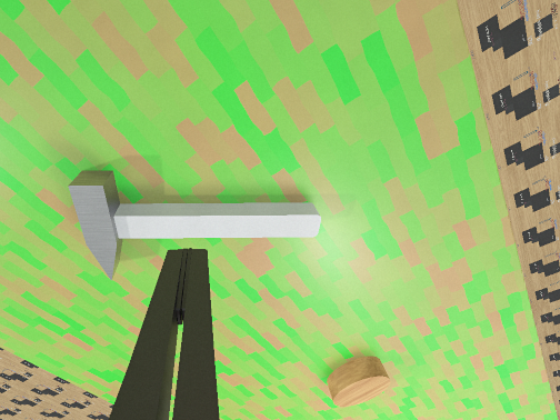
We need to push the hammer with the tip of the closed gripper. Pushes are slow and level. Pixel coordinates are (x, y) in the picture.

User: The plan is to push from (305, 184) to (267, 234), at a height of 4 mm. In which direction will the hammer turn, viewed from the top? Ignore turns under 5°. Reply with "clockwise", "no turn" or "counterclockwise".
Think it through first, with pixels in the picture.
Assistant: In the picture, it goes mostly down.
The center of mass is at (114, 220). Projected to the push's height, it's at (117, 214).
The push's line passes right of the center of mass.
Pushing down, right of the center of mass, turns it clockwise.
Answer: clockwise
